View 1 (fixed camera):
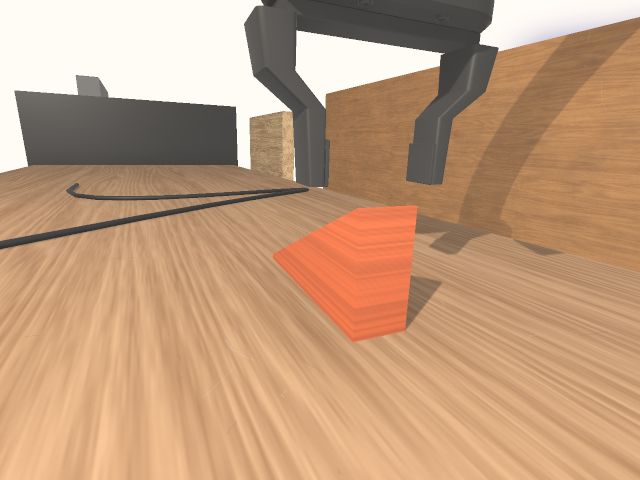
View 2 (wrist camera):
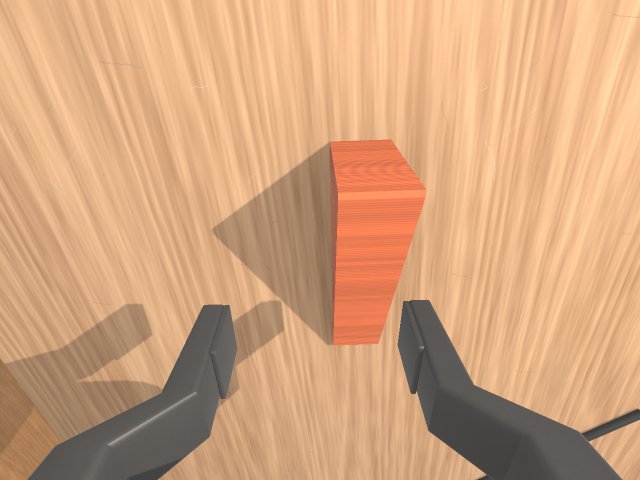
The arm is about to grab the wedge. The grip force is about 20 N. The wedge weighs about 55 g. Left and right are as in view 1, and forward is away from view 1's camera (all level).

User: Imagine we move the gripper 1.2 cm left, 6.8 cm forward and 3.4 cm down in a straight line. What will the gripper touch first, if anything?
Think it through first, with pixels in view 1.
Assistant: Path of the gripper's tip: (371, 183) to (336, 223)
Height above the table: 5.2 cm to 1.8 cm
Nothing is in the way.
Answer: Nothing
